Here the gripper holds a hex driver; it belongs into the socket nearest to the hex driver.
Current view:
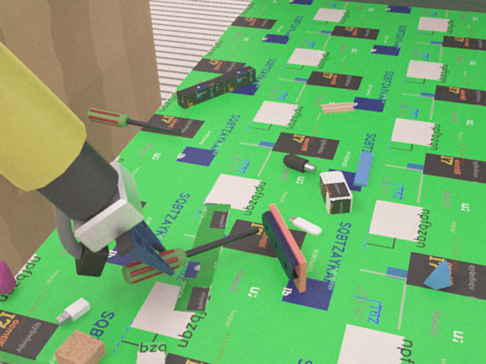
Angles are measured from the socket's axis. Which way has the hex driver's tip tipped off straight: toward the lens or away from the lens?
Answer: Away from the lens, by 7°.
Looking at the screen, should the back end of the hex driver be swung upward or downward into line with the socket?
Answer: upward
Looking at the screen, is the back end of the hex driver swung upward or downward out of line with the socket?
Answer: downward
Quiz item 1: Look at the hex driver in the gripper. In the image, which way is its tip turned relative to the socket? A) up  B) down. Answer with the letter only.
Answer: A
